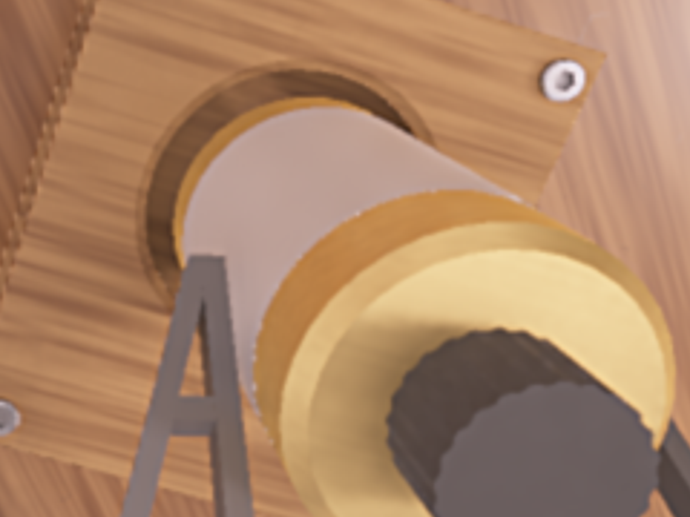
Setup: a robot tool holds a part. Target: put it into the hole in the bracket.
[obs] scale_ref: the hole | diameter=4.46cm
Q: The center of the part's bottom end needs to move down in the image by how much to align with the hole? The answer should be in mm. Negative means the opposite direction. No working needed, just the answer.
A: 0.4
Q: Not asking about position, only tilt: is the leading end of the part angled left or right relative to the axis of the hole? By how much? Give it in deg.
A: 0 deg
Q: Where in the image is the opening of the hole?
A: [289, 214]
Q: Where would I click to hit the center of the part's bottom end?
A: [294, 216]
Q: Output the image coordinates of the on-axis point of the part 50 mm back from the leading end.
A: [413, 342]
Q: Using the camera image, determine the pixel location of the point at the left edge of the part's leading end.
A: [185, 216]
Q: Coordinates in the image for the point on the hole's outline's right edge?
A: [432, 214]
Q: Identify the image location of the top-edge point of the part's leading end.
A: [304, 108]
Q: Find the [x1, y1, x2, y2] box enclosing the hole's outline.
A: [146, 71, 433, 346]
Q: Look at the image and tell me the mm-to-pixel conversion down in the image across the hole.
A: 6.2
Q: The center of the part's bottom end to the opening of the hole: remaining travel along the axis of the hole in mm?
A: 2.7 mm
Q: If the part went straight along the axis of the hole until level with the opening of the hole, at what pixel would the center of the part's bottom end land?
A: [289, 212]
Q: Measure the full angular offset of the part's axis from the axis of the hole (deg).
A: 0 deg
